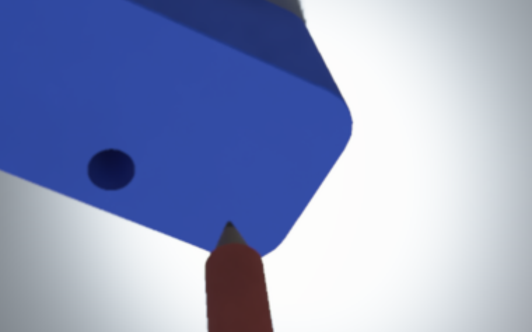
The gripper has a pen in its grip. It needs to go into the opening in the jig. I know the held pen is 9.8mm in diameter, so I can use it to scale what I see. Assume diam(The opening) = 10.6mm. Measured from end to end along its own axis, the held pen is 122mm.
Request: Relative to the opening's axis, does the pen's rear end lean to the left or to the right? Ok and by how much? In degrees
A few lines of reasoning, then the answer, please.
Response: Leading end at [229, 223]
20 mm back along its center line: [236, 292]
If it were straight, that would be at [244, 293]
The difference has a component of 8.3 px to the left
At about 6.48 px/mm, that's 8.3 / 6.48 = 1.3 mm
Its rear end leans asin(1.3 / 20) = 4° that way, so its leading end points to the right
Answer: left, 4°
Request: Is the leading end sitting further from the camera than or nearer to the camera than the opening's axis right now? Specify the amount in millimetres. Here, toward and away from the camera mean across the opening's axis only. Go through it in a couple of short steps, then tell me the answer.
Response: Leading end at [229, 223], opening at [111, 170]
Gap along the axis ≈ 44.4 mm
Pushed straight in, it lands at [203, 110]
Its miss has a component of 48.0 px nearer to the camera
Scale that way ≈ 4.09 px/mm
Offset = 48.0 / 4.09 = 11.7 mm
Answer: nearer, 11.7 mm
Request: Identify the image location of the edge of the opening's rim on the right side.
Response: [135, 167]
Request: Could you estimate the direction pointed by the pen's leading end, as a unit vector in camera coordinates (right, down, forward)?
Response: [0.05, -0.48, 0.87]
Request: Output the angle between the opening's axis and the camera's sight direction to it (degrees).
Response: 30°
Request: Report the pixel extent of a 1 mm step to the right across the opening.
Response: 4.6
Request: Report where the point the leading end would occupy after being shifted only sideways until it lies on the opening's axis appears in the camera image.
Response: [115, 291]
